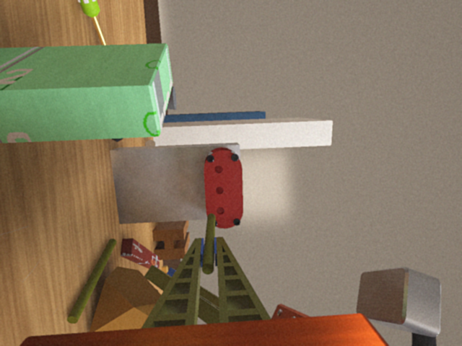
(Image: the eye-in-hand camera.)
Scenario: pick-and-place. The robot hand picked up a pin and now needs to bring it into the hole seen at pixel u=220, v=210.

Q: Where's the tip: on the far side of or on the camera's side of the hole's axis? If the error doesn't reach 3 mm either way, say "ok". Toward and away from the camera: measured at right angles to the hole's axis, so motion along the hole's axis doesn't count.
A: ok
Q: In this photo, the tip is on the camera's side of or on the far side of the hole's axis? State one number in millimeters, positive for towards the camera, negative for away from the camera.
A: 0.6
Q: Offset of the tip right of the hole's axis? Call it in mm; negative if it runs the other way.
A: -7.1
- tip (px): [211, 217]
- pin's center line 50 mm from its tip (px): [209, 251]
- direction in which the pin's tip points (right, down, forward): [-0.02, -0.21, 0.98]
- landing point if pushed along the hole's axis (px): [211, 210]
